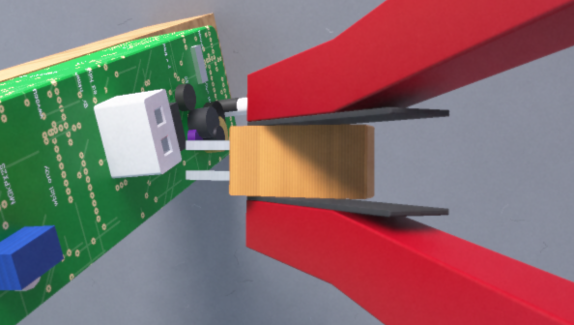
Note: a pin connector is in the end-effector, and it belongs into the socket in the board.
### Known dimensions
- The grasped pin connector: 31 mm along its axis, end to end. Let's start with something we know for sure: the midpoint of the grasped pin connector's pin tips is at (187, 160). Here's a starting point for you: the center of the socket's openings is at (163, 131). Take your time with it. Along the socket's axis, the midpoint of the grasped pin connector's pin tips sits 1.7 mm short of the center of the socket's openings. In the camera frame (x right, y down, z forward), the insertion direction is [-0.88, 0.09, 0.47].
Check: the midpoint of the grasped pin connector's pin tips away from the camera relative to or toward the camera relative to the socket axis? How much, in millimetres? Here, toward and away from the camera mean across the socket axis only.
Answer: 4.3 mm away

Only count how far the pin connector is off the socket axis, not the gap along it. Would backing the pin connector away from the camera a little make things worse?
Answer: Yes

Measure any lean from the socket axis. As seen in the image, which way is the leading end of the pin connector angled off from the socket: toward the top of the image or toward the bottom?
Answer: top

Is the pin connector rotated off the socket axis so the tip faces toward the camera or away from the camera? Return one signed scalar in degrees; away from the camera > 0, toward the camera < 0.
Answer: -2

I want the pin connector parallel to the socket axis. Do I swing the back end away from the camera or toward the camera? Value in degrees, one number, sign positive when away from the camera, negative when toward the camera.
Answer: -2

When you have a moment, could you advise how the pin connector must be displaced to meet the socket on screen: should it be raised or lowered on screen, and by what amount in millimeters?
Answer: Raised, 5.4 mm

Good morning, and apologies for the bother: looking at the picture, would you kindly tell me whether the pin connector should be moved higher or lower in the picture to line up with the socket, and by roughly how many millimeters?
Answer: Higher, by 5.4 mm

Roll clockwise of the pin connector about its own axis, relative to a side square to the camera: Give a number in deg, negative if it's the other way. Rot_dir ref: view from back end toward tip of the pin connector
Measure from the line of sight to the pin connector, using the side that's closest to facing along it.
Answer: 0

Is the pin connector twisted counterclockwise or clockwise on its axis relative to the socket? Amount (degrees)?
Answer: 18° clockwise

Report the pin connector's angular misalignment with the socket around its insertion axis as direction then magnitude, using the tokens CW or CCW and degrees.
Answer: CW 18

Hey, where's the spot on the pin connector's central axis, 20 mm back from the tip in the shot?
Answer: (301, 161)

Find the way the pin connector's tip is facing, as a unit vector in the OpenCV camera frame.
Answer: [-0.90, 0.00, 0.44]

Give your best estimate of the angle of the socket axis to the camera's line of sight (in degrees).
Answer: 60

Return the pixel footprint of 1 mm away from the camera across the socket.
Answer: 3.0

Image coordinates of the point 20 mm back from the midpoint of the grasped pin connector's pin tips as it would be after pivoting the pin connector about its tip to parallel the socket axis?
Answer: (298, 149)

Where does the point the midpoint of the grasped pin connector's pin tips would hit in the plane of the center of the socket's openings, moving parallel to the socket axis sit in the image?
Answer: (179, 161)
